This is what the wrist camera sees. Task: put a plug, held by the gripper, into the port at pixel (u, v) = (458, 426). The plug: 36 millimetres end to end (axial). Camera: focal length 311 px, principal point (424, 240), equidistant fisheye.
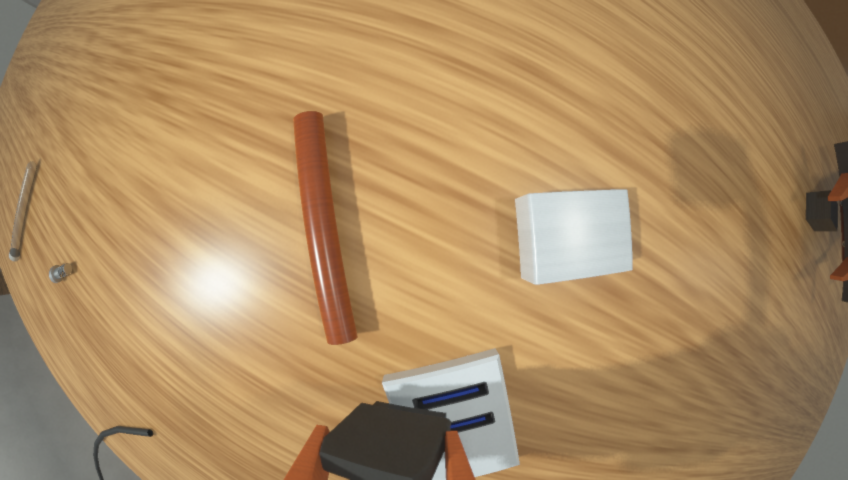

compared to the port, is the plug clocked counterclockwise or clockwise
clockwise

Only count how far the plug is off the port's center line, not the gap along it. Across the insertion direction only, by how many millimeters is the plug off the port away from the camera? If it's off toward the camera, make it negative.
-11.6 mm
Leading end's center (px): (410, 411)
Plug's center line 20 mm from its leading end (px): (388, 443)
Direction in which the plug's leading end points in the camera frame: [0.30, -0.02, 0.95]
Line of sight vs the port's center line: 35.8°
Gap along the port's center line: 5.2 mm
